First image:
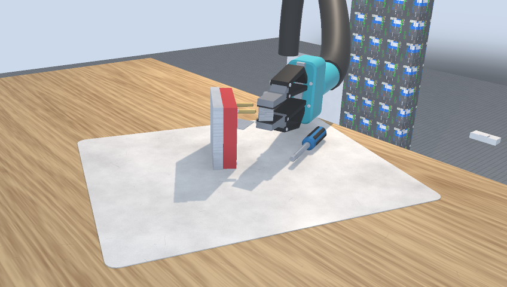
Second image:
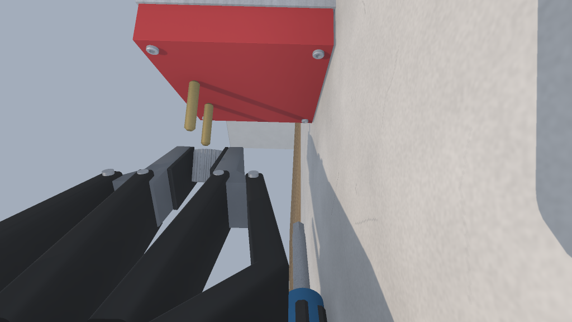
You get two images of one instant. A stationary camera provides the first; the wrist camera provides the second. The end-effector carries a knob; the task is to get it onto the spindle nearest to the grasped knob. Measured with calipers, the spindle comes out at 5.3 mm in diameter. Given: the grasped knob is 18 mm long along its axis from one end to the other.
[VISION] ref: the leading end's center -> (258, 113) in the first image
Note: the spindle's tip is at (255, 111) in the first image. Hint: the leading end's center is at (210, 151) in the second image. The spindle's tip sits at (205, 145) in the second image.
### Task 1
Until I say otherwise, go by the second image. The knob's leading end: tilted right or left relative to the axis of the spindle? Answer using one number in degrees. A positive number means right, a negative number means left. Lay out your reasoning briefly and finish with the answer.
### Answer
Leading end at (210, 151)
10 mm back along its center line: (209, 168)
If it were straight, that would be at (208, 168)
The difference has a component of 0.4 px right
At about 1.76 px/mm, that's 0.4 / 1.76 = 0.2 mm
Its tail end leans asin(0.2 / 10) = 1° that way, so its leading end points left
Final answer: -1
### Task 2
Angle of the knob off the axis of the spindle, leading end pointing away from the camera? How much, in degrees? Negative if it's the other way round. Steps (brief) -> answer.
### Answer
If it were straight, the knob would be seen about 77° from end-on
It's seen about 81° from end-on
Its tail end leans 81 - 77 = 4° away from the camera, so its leading end points towards the camera
Final answer: -4
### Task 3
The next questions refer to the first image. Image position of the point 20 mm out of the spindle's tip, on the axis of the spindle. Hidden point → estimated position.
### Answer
(271, 111)
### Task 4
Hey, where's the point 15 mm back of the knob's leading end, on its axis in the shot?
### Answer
(270, 113)
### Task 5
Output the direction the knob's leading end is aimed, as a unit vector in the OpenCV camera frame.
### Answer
[-1.00, -0.01, -0.05]
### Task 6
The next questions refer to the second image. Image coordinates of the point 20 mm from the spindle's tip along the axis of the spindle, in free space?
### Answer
(202, 178)
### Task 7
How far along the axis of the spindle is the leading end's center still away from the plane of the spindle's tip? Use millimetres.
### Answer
3.8 mm
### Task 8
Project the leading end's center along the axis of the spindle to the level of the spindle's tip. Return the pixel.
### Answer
(210, 145)
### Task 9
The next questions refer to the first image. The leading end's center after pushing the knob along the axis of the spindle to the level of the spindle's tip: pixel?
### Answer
(255, 113)
